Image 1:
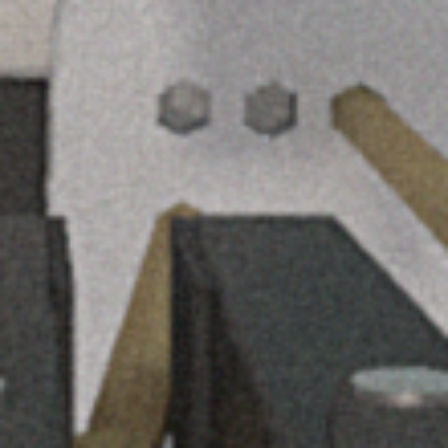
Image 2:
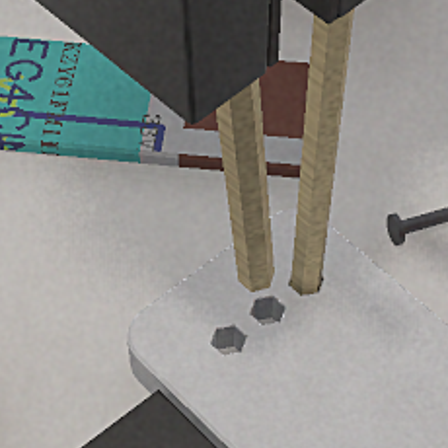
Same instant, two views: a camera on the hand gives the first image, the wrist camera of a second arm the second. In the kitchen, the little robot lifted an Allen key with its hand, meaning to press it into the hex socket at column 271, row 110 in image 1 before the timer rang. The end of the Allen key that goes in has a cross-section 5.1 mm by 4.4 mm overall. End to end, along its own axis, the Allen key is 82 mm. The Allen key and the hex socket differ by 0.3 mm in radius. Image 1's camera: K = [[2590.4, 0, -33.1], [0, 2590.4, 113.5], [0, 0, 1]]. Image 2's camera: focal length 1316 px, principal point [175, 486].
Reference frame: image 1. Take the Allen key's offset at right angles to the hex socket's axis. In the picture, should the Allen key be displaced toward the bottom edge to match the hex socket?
No
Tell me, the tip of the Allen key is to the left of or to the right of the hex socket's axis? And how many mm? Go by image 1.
10 mm left
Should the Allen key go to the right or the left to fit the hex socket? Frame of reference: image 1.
It should go to the right.
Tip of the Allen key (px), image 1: [183, 228]
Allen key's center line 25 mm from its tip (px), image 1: [167, 288]
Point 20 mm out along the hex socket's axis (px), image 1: [294, 141]
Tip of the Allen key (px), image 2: [256, 277]
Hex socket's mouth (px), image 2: [267, 310]
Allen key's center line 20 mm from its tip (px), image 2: [247, 192]
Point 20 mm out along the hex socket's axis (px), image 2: [272, 230]
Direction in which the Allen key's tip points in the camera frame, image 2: [0.11, 0.38, 0.92]
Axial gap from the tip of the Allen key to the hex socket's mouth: 25 mm
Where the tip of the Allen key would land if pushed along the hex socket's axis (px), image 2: [252, 374]
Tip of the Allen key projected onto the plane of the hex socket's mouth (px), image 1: [165, 181]
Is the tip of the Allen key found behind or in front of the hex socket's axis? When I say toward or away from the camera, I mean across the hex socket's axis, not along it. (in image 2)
In front
